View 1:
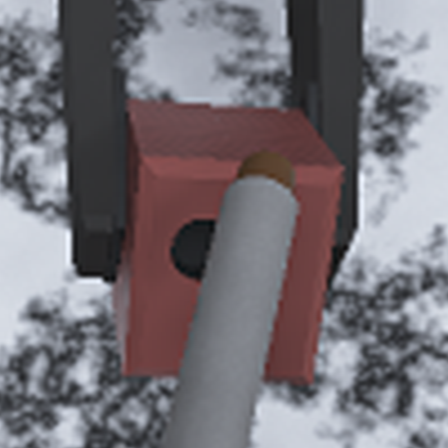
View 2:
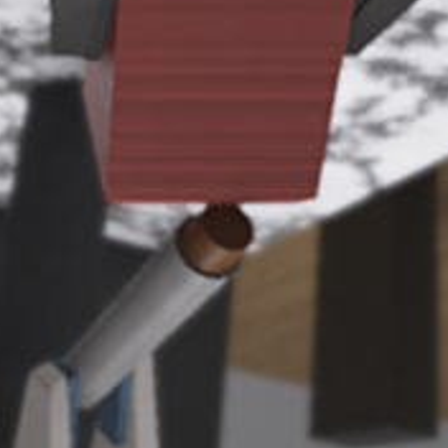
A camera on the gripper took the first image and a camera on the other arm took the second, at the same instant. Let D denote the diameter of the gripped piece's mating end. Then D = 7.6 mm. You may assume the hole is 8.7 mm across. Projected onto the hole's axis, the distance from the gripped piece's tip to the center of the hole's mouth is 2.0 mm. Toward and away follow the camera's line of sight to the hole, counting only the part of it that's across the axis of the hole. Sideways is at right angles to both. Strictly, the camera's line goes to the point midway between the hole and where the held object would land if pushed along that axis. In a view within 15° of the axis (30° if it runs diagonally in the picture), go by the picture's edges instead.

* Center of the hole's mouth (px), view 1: (202, 250)
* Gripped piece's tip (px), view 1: (267, 172)
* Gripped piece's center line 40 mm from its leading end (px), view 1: (212, 410)
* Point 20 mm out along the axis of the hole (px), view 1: (220, 300)
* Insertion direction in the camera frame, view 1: [-0.07, -0.48, 0.88]
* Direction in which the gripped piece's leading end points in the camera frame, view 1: [0.21, -0.82, 0.54]
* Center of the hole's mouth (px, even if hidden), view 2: (161, 167)
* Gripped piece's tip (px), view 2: (228, 225)
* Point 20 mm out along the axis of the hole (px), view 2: (149, 284)
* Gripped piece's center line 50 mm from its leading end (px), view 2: (102, 357)
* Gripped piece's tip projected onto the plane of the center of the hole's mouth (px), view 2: (230, 212)
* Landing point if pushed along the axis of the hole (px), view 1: (265, 168)
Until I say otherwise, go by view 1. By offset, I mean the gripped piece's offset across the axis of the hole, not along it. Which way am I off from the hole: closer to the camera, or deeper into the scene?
Closer to the camera.
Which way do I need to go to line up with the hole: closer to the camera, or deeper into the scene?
Deeper into the scene.
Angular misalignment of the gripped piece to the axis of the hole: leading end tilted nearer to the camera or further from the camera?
Nearer
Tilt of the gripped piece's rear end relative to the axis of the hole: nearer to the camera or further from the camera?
Further
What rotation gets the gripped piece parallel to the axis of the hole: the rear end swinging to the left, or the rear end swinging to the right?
Right
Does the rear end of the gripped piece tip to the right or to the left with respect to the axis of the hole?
Left
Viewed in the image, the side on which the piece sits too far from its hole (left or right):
Right
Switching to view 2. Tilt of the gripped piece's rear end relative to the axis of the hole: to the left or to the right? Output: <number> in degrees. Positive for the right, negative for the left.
-20
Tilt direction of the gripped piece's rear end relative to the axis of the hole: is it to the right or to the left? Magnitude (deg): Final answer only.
Left, 20°
